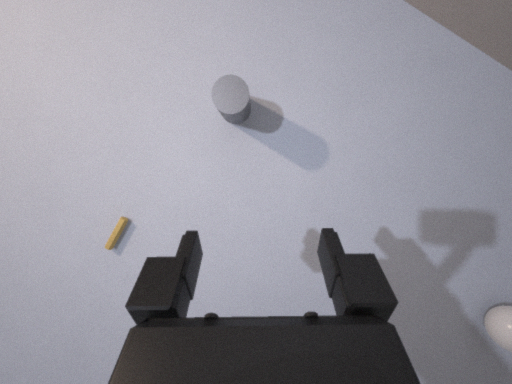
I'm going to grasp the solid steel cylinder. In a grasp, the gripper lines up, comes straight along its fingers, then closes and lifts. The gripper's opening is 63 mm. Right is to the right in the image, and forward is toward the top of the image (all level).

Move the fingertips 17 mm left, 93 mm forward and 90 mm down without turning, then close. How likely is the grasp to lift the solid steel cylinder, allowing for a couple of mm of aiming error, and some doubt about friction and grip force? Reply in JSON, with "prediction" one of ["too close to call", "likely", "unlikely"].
{"prediction": "likely"}
